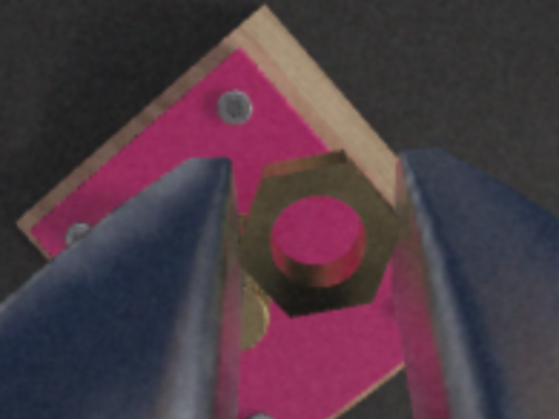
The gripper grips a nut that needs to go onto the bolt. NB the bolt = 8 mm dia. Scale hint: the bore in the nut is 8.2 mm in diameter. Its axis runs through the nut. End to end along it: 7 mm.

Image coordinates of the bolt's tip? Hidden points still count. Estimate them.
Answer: (230, 319)
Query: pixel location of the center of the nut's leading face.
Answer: (315, 222)
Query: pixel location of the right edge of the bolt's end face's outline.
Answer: (267, 321)
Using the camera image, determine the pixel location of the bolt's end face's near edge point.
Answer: (231, 284)
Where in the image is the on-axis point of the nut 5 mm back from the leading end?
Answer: (317, 236)
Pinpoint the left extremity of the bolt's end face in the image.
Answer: (192, 317)
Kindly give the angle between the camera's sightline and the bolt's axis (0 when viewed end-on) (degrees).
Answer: 22 deg
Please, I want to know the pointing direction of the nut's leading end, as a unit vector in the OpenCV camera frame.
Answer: [0.04, -0.06, 1.00]
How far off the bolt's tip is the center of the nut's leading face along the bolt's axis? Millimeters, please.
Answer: 3.9 mm
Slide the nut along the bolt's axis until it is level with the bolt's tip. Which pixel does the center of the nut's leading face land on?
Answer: (314, 211)
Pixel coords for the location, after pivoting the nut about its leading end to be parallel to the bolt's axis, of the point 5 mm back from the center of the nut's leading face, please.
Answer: (317, 237)
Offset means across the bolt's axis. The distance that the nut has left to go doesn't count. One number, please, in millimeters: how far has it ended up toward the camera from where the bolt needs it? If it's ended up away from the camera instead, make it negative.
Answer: +11.9 mm
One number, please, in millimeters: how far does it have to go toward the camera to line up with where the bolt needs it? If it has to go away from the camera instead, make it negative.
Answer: -11.9 mm
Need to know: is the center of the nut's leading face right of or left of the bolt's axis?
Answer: right
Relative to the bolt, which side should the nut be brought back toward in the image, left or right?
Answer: Left
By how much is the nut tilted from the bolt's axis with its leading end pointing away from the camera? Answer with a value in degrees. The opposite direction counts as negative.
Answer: 1
